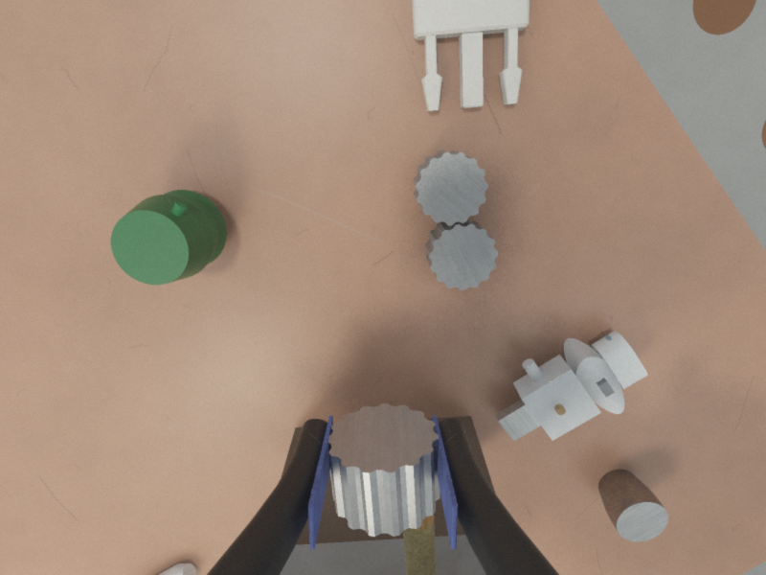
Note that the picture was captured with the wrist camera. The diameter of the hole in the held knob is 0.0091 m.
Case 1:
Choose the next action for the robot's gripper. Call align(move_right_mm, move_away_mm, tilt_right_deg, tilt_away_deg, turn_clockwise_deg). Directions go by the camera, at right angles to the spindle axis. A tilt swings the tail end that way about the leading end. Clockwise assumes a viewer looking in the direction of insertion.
align(7.8, 3.3, -1, -1, 0)
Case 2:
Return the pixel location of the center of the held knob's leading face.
(386, 492)
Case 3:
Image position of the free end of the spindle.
(417, 517)
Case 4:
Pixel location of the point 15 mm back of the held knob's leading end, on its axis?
(382, 444)
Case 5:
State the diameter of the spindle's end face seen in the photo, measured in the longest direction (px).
32 px
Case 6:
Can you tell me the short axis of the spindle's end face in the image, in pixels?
26 px
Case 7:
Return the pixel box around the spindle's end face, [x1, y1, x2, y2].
[402, 504, 434, 530]
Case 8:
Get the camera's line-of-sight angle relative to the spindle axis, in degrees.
44 degrees
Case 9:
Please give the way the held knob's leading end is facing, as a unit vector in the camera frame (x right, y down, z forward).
[0.06, 0.95, 0.31]
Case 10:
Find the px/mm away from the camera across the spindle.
2.9
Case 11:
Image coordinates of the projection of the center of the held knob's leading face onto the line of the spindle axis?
(415, 481)
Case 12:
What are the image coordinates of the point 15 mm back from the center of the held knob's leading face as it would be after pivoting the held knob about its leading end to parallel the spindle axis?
(382, 444)
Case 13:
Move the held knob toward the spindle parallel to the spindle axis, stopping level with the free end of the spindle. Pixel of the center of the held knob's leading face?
(389, 529)
